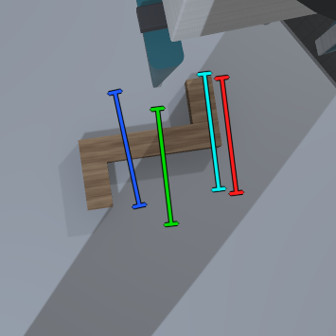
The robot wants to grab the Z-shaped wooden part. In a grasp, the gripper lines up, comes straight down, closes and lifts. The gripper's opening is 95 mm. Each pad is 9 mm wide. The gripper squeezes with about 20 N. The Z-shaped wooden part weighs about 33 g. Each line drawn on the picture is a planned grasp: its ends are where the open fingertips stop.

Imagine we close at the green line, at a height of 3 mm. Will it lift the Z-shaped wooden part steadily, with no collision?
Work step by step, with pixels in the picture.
Open fingertips: (157, 108) and (171, 224)
Way in: clear.
The fingers overlap it by 11 mm from their tips.
Width at the pads: 20 mm
Once gripped, the pads press on it about 5° from head-on.
Weight: about 33 g
Center of mass: (149, 143), 10 mm horizontally from the middle of where it's gripped
The pads can hold that.
Answer: Yes.
